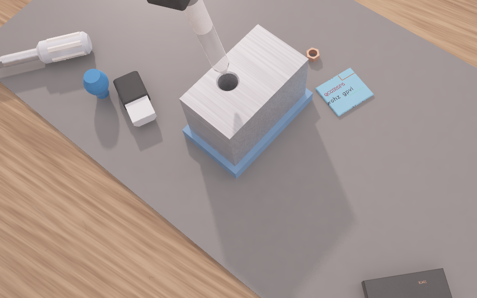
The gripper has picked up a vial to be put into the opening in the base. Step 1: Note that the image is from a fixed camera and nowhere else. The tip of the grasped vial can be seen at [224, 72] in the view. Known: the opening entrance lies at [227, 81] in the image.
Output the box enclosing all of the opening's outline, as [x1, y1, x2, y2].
[217, 72, 237, 90]

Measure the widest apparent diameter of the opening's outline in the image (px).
21 px

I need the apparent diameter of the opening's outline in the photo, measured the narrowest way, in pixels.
17 px

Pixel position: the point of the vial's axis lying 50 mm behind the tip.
[202, 24]

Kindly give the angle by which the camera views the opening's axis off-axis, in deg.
32.3°

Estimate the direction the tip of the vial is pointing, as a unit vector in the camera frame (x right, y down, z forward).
[0.22, 0.39, 0.89]

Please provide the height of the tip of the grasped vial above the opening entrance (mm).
13.3 mm

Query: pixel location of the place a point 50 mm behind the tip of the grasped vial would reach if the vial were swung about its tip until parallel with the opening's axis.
[215, 23]

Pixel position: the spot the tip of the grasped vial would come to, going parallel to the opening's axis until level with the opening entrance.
[226, 83]

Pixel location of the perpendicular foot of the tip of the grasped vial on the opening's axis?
[225, 70]

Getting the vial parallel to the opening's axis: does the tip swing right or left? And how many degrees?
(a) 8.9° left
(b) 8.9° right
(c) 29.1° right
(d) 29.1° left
a

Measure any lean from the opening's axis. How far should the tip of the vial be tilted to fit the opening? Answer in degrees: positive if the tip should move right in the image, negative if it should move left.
-8.9°

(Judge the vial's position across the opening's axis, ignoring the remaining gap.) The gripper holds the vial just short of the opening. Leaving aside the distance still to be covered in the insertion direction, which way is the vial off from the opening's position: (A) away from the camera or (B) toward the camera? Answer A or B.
B

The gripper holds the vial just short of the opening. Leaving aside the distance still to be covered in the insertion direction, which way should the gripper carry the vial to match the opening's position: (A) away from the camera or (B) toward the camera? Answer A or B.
A
